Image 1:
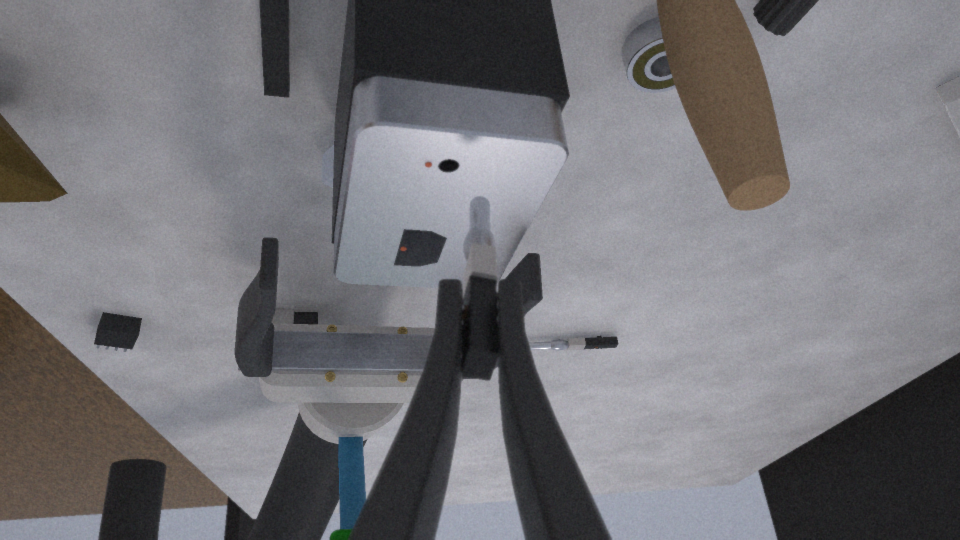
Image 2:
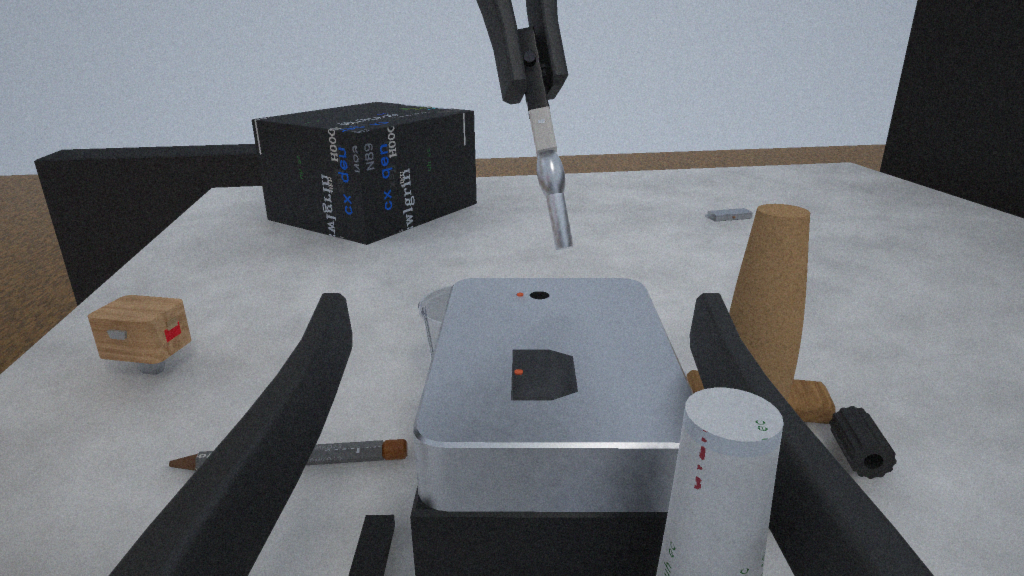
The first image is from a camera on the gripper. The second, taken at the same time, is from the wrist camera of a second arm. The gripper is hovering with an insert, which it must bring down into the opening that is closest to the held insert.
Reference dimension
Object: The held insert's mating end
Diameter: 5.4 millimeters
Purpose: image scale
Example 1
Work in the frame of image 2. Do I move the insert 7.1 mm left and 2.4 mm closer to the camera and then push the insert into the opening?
No. Tilt the insert's tail end 12° right and 25° closer to the camera, pivoting on its tip. Then make that move, and guide it straight in.
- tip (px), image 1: (479,204)
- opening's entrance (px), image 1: (448,165)
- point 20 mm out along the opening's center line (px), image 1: (453,225)
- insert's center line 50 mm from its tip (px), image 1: (479,318)
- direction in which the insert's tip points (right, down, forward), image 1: [0.00, -0.55, 0.83]
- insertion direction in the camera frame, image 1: [-0.08, -0.87, 0.49]
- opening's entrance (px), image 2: (539,295)
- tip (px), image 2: (564,248)
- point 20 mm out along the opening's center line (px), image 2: (540,230)
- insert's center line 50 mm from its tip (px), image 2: (533,81)
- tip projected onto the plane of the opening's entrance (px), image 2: (563,292)
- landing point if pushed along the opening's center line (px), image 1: (475,163)
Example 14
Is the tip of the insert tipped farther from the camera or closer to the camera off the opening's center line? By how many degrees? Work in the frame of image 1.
farther, 27°
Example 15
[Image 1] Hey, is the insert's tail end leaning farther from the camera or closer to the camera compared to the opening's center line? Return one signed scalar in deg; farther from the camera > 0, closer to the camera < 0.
-27
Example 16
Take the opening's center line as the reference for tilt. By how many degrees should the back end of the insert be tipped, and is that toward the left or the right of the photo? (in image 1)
3°, toward the right.
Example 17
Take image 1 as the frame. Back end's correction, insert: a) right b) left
a
